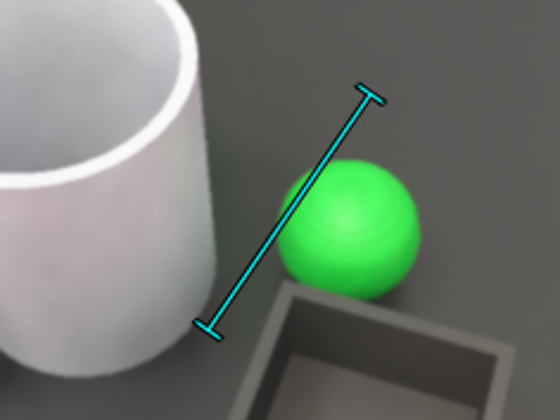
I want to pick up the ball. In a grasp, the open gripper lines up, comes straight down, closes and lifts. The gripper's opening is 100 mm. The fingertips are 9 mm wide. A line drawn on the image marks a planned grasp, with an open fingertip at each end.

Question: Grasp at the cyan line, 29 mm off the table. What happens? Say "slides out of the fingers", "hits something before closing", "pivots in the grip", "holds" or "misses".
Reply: slides out of the fingers
